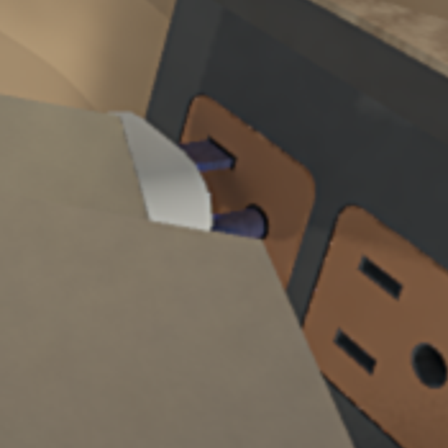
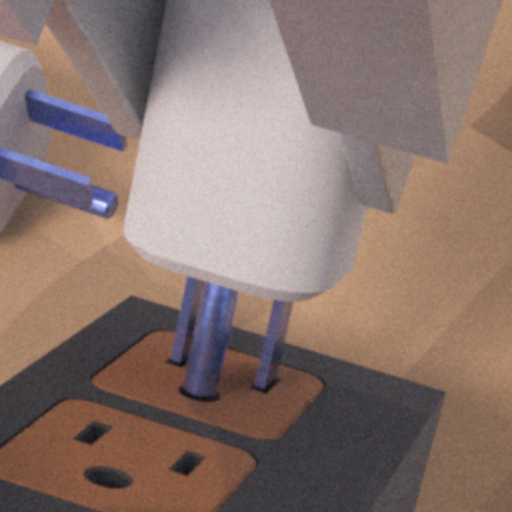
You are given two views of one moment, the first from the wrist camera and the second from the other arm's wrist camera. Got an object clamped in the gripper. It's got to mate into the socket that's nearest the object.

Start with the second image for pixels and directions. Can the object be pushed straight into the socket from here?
Yes. It's lined up and straight, so guide it straight in.

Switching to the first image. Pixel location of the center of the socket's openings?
(231,202)

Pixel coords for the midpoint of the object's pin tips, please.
(230,203)

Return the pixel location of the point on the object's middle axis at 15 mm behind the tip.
(162,214)

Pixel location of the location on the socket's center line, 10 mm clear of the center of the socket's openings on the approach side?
(186,209)

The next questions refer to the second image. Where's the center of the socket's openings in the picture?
(212,381)

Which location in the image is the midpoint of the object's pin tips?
(212,380)

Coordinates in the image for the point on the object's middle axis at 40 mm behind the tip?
(272,102)

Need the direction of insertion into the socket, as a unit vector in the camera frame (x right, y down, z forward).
[-0.23, 0.91, 0.35]

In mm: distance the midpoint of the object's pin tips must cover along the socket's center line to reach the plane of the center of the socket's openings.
0.2 mm

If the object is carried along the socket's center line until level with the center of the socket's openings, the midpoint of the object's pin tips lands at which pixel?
(212,381)

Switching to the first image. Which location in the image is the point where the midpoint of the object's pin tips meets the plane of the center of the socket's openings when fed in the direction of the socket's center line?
(231,203)

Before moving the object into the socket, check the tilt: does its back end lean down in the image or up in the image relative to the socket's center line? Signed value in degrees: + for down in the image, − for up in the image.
0
